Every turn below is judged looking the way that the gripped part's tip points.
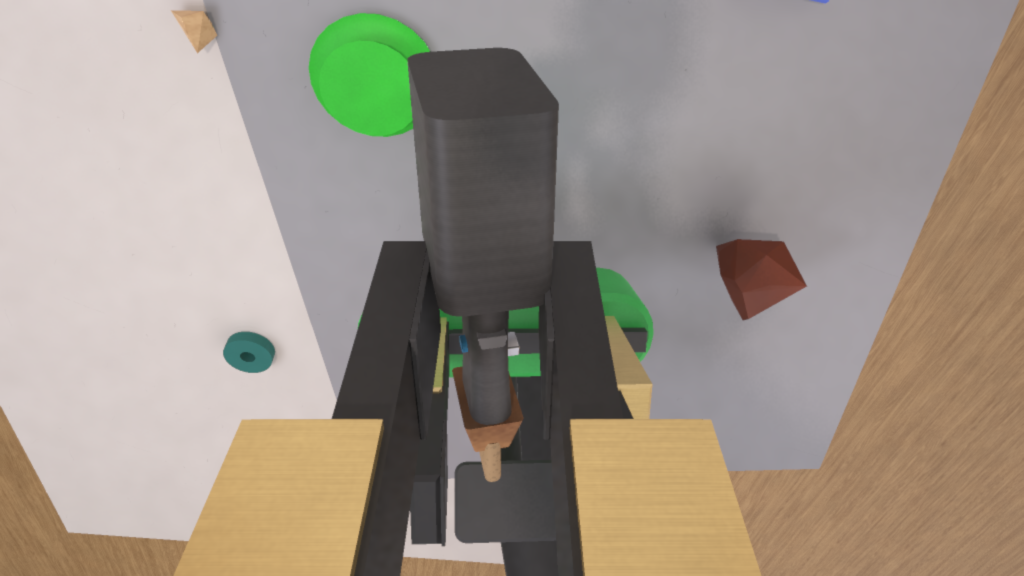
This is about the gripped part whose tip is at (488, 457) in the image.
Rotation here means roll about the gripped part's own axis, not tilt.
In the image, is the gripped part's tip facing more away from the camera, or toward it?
Away
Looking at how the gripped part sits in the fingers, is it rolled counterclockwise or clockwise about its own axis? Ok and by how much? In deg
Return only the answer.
12.3° counterclockwise
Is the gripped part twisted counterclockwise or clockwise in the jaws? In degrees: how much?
12.3° counterclockwise
